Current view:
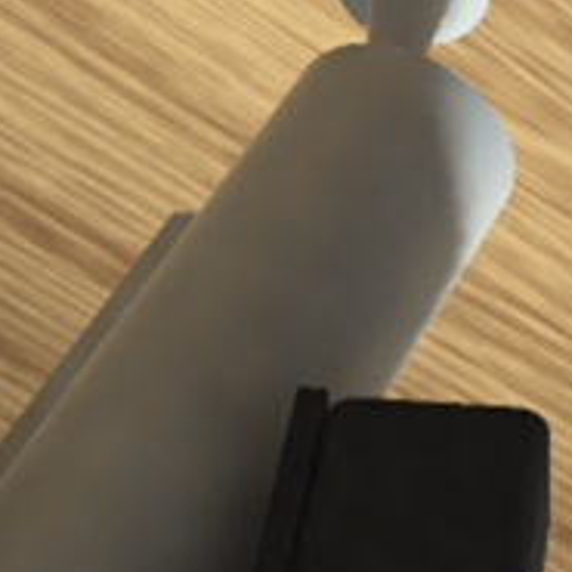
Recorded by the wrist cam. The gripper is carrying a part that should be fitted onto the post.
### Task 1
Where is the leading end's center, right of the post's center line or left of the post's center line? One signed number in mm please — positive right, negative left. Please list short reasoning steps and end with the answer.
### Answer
Leading end at (405, 136), post at (392, 65)
Gap along the axis ≈ 6.1 mm
Pushed straight on, it lands at (419, 74)
Its miss has a component of 27.7 px right
Scale that way ≈ 15.94 px/mm
Offset = 27.7 / 15.94 = 1.7 mm
Answer: 1.7
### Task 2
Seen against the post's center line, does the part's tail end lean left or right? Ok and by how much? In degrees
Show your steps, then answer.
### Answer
Leading end at (405, 136)
30 mm back along its center line: (177, 473)
If it were straight, that would be at (324, 496)
The difference has a component of 148.9 px left
At about 18.97 px/mm, that's 148.9 / 18.97 = 7.8 mm
Its tail end leans asin(7.8 / 30) = 15° that way, so its leading end points right
Answer: left, 15 deg
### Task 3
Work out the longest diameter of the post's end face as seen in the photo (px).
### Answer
54 px
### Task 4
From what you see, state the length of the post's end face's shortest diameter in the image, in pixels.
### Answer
41 px
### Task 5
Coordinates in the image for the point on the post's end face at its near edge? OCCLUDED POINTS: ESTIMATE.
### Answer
(397, 45)
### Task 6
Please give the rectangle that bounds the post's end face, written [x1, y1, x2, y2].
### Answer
[366, 44, 419, 85]
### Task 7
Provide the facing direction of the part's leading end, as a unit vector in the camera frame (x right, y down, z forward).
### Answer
[0.27, -0.61, 0.75]
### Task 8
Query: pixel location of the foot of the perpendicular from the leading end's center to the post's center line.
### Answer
(378, 126)
